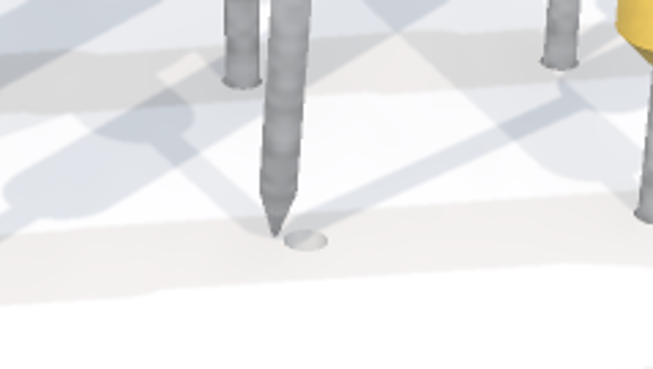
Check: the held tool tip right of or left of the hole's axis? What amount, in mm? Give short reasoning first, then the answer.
Lower end at (274, 235), hole at (305, 240)
Gap along the axis ≈ 0.2 mm
Pushed straight in, it lands at (274, 238)
Its miss has a component of 31.0 px left
Scale that way ≈ 18.63 px/mm
Offset = 31.0 / 18.63 = 1.7 mm
So: 1.7 mm left
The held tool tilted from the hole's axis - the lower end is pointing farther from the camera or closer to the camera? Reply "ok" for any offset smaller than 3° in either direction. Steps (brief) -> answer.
Lower end at (274, 235)
10 mm back along its center line: (285, 81)
If it were straight, that would be at (275, 61)
The difference has a component of 16.1 px closer to the camera
At about 8.53 px/mm, that's 16.1 / 8.53 = 1.9 mm
Its upper end leans asin(1.9 / 10) = 11° that way, so its lower end points farther from the camera
So: farther
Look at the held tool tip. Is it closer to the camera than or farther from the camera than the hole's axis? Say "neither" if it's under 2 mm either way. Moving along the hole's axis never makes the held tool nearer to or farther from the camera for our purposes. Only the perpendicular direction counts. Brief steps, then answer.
Lower end at (274, 235), hole at (305, 240)
Gap along the axis ≈ 0.2 mm
Pushed straight in, it lands at (274, 238)
Its miss has a component of 1.6 px farther from the camera
Scale that way ≈ 9.07 px/mm
Offset = 1.6 / 9.07 = 0.2 mm
So: neither
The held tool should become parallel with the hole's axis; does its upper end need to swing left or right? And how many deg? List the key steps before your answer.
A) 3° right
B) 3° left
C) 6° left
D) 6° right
Lower end at (274, 235)
10 mm back along its center line: (285, 81)
If it were straight, that would be at (275, 61)
The difference has a component of 10.3 px right
At about 19.66 px/mm, that's 10.3 / 19.66 = 0.5 mm
Its upper end leans asin(0.5 / 10) = 3° that way, so its lower end points left
So: B
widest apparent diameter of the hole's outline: 45 px
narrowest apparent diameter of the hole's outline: 22 px
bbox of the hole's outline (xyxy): [283, 229, 328, 251]
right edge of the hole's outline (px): (328, 240)
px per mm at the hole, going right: 18.6
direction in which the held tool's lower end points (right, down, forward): [-0.11, 0.65, 0.75]
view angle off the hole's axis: 61°
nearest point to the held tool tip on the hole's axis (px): (305, 237)
